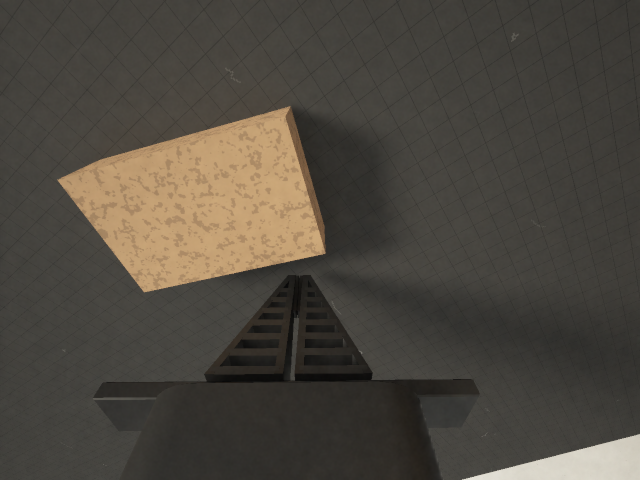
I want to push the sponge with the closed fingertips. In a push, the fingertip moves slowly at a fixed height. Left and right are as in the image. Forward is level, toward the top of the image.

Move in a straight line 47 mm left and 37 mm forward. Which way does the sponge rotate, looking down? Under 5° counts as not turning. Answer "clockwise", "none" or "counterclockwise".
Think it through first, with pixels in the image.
The push goes from (299, 278) to (198, 218).
In the image, it goes mostly left.
The center of mass is at (211, 206).
The push's line passes below the center of mass.
Pushing left, below the center of mass, turns it clockwise.
Answer: clockwise

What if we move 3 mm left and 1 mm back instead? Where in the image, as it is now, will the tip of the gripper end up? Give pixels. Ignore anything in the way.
(293, 279)

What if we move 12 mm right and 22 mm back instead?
(320, 306)

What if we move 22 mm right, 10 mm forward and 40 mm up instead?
(347, 321)
